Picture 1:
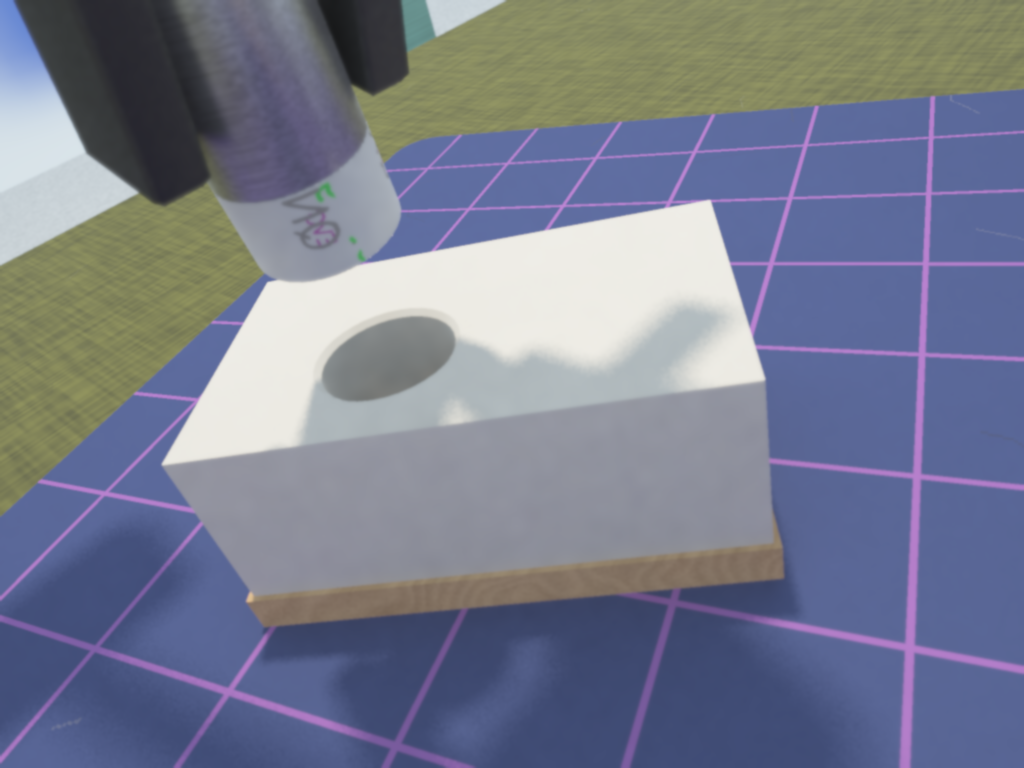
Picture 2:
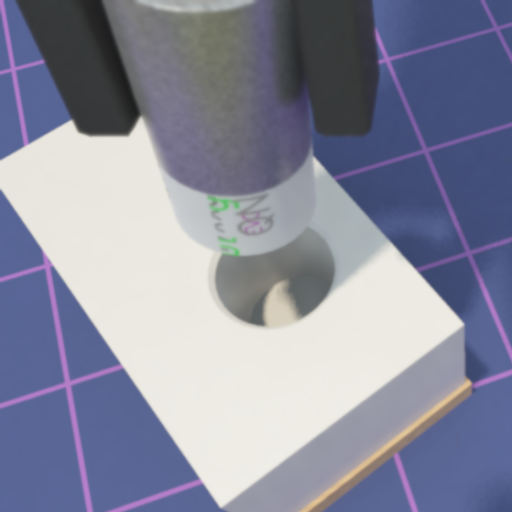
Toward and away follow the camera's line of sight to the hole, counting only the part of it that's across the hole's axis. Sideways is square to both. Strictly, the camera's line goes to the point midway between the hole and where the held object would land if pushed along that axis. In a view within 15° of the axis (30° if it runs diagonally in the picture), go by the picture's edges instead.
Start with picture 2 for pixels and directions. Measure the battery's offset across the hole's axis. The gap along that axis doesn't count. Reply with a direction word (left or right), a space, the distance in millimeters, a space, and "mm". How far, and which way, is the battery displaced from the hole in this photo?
right 1 mm
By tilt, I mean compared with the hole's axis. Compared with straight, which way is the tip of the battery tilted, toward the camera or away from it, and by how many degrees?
Toward the camera, 3°
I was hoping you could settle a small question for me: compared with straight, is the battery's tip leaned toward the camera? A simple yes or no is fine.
Yes
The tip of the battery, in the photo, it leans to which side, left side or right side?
left
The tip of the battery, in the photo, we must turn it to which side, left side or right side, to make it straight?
right
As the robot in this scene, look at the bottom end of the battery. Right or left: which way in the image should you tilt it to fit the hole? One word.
right
